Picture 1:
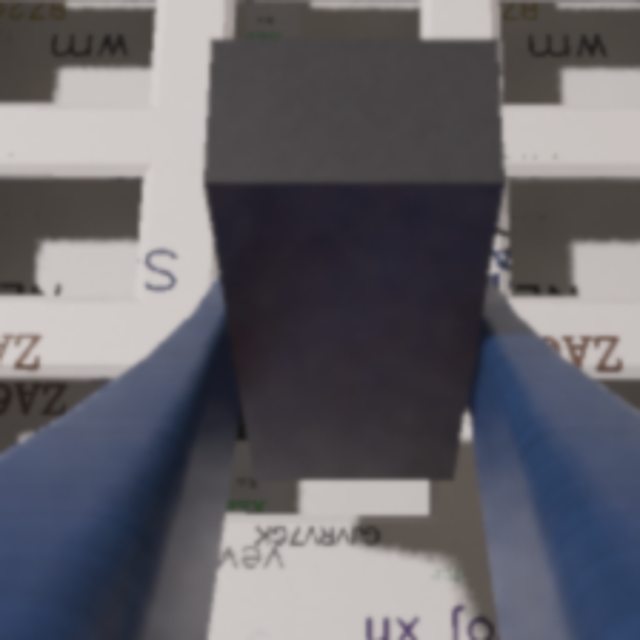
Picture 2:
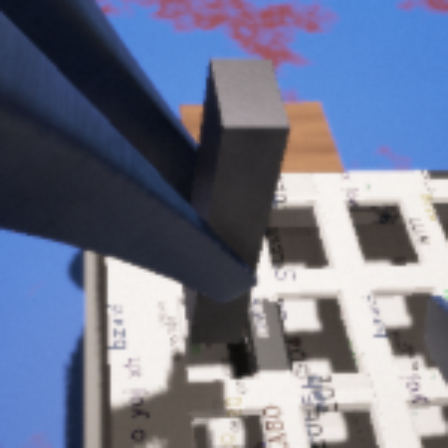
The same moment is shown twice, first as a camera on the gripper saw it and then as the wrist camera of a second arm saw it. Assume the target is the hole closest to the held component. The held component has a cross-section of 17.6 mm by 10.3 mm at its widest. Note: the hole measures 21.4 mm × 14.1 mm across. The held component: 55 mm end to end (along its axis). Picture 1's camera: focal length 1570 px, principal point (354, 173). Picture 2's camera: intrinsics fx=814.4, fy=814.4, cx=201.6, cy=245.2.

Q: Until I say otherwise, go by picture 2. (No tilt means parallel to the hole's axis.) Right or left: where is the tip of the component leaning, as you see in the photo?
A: left
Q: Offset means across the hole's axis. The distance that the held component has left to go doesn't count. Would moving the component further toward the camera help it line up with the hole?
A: No
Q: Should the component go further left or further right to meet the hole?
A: right
